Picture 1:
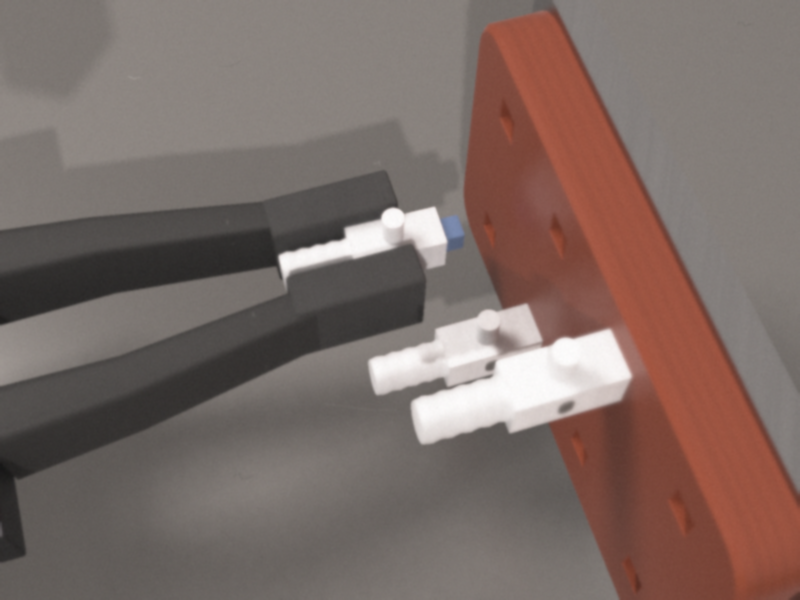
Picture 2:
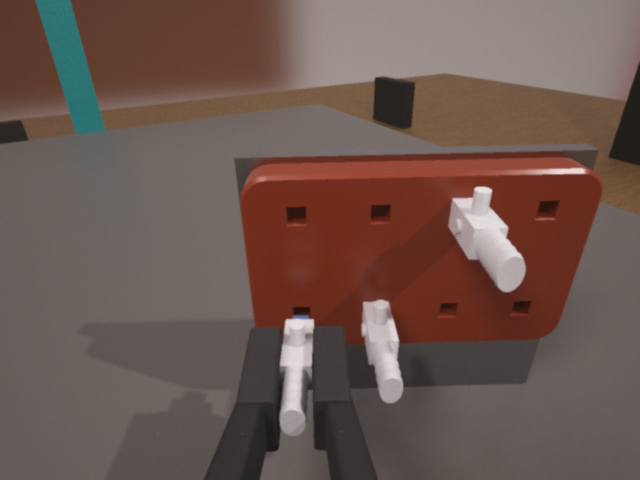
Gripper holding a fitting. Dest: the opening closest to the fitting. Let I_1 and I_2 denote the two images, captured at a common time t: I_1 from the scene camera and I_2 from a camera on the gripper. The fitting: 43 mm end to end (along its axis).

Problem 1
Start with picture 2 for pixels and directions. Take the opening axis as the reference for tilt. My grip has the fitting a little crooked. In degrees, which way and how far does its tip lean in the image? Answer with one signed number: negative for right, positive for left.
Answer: -1.7°

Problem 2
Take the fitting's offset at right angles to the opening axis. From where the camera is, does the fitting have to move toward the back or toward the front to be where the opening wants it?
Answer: back

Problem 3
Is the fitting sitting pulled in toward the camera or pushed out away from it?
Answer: Pulled in toward the camera, 3 mm.

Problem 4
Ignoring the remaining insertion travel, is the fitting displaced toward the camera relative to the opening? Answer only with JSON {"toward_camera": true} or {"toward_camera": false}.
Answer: {"toward_camera": true}
